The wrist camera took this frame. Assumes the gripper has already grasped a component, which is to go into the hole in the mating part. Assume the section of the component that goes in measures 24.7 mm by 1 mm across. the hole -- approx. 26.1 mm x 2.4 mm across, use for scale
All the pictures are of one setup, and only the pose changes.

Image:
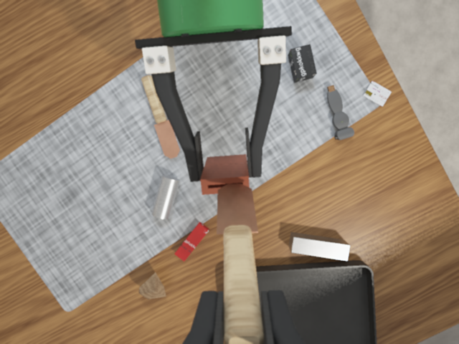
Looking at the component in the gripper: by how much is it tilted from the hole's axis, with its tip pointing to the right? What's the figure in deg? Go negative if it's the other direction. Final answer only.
-2

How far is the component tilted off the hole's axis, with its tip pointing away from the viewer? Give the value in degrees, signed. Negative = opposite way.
-11

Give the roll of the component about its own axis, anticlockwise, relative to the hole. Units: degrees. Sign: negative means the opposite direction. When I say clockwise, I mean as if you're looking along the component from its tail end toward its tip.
-3

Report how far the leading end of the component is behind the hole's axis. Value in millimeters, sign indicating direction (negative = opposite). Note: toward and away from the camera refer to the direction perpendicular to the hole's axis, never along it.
-1.8

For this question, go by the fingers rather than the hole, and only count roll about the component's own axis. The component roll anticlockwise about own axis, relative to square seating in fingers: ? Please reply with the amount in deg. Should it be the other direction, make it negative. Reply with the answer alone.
0
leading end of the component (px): (234, 184)
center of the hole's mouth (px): (225, 185)

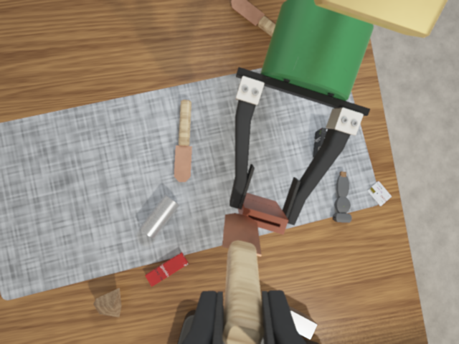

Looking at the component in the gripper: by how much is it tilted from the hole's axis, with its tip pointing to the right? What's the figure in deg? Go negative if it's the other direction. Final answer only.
4

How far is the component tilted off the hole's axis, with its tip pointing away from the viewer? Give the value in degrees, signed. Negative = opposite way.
-7

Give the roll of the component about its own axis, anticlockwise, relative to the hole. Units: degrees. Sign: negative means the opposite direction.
3

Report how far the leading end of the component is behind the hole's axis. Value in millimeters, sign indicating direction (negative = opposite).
-10.3

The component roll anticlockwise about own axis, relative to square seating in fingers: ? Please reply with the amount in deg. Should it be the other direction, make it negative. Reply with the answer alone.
-16
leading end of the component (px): (241, 214)
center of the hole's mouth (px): (264, 221)

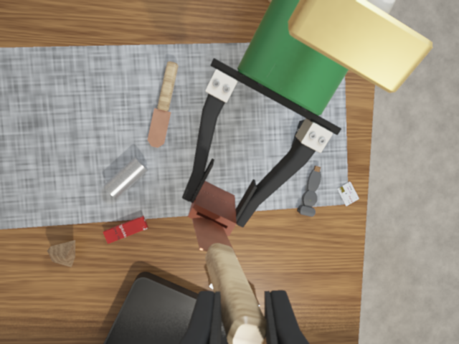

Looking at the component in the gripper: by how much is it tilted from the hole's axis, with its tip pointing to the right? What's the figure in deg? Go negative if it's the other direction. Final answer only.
-11

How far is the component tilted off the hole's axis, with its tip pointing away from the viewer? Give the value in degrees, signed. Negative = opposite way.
4

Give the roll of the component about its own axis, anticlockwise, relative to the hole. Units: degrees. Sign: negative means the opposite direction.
6

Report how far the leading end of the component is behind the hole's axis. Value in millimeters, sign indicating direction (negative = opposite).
-0.8

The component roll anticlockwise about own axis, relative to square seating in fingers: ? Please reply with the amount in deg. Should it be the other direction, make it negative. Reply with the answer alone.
-24
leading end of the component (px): (206, 219)
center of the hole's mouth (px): (212, 220)

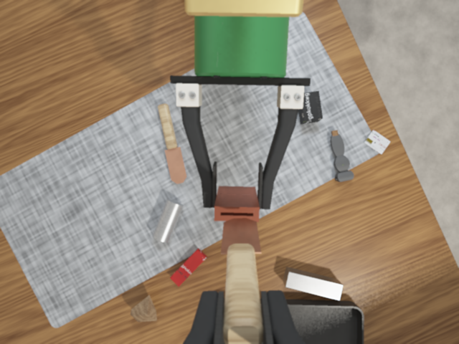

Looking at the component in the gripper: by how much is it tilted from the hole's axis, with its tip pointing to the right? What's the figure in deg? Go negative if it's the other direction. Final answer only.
0

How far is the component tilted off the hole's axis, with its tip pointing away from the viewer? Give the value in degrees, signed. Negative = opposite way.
-2

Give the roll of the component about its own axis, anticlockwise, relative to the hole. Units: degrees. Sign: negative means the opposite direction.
3

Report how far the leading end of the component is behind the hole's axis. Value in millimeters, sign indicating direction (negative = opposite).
0.2

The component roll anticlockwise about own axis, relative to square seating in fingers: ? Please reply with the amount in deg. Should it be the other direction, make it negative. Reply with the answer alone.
0
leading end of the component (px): (239, 218)
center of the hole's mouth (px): (236, 214)
